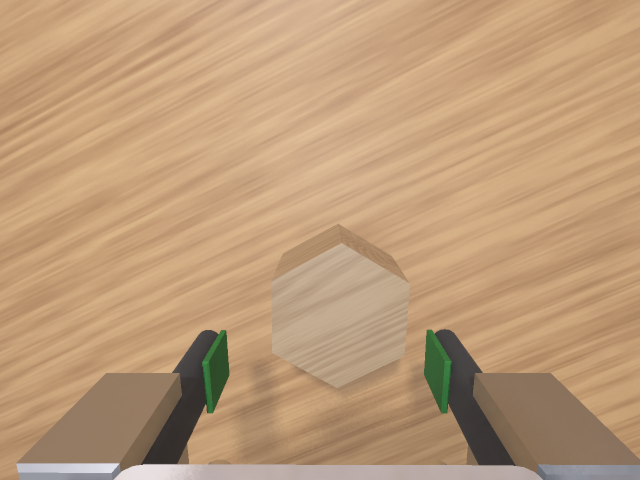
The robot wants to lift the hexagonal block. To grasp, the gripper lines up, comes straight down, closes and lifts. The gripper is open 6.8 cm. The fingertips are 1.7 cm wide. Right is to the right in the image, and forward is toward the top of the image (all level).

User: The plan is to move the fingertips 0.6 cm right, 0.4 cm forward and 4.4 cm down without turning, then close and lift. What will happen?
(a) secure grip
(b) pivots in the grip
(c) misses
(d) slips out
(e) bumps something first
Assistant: a

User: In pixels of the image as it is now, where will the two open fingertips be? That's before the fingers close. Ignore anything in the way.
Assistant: (265, 295) and (413, 295)

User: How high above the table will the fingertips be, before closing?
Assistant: 1.7 cm

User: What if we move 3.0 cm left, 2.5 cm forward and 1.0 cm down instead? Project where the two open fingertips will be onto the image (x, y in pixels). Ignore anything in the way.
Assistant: (148, 272) and (337, 271)

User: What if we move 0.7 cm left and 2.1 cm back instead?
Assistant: (212, 405) and (401, 405)
